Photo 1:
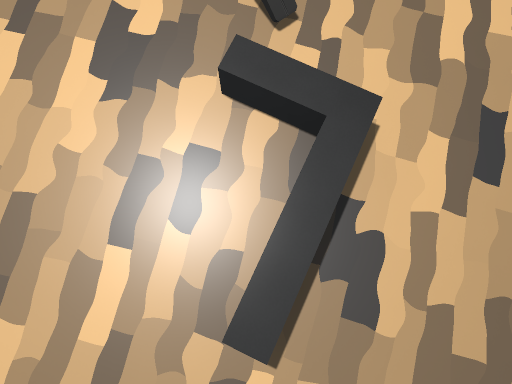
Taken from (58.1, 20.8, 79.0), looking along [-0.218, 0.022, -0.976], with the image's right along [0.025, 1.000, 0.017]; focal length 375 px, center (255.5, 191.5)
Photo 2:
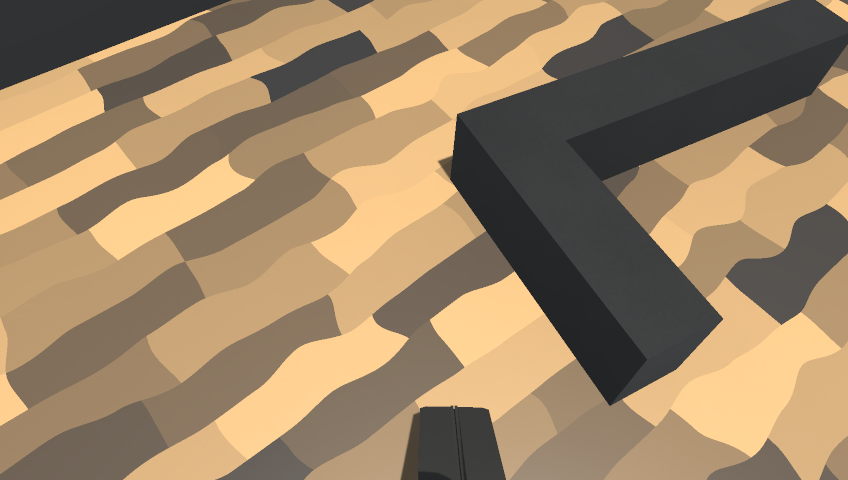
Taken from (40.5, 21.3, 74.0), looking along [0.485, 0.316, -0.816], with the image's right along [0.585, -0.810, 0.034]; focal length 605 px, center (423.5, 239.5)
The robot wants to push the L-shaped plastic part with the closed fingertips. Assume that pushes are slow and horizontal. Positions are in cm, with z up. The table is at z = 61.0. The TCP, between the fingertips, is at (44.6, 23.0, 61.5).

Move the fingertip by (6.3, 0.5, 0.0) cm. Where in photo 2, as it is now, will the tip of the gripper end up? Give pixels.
(573, 212)

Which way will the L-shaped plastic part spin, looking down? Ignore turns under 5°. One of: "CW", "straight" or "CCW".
straight

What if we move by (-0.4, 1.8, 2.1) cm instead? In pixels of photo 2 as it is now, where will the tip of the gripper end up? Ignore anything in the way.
(368, 335)
